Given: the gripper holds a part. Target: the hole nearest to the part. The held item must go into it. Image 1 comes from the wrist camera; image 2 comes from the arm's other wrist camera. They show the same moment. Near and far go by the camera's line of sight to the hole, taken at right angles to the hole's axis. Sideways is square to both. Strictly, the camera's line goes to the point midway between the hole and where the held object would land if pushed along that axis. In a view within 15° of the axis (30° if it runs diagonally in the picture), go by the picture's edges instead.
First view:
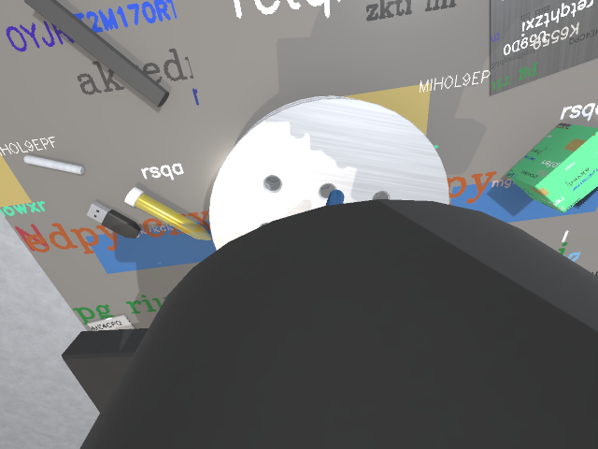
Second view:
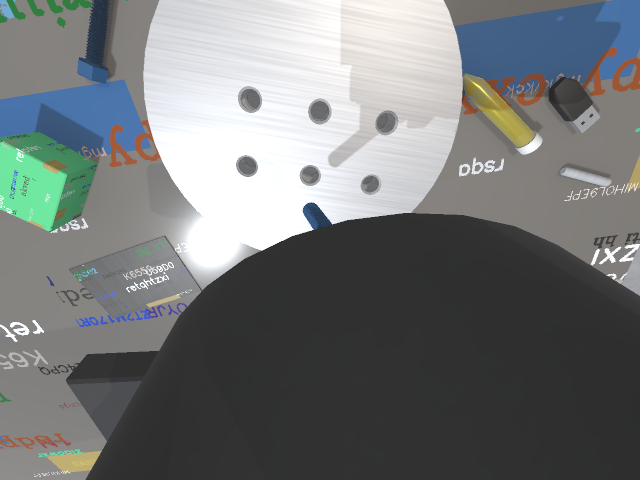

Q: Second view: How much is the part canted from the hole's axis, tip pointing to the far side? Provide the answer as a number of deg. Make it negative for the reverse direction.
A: -1
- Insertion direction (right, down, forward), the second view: [-0.02, -0.46, 0.89]
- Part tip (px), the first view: (336, 196)
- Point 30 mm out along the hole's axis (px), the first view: (335, 212)
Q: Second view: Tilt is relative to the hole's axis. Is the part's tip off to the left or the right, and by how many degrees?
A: The left, 15°
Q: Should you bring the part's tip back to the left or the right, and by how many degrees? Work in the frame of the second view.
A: The right, 15°
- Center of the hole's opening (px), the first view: (327, 192)
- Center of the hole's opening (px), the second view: (310, 175)
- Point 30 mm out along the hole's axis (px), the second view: (310, 193)
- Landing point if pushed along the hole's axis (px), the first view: (328, 178)
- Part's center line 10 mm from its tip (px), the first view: (334, 203)
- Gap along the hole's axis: 28.9 mm
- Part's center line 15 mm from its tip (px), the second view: (319, 222)
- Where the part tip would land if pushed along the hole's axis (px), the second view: (310, 190)
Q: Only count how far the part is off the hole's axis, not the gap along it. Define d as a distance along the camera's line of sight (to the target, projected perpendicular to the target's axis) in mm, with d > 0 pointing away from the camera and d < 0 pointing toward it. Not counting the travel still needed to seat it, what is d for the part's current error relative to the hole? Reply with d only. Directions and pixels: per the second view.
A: 8.6
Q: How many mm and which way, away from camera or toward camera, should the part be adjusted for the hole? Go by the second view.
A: 8.6 mm toward the camera.
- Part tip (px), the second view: (310, 209)
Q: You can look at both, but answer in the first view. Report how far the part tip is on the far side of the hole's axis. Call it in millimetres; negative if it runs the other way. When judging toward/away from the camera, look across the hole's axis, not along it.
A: -7.8
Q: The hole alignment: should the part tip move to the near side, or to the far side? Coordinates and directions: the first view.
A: Far side
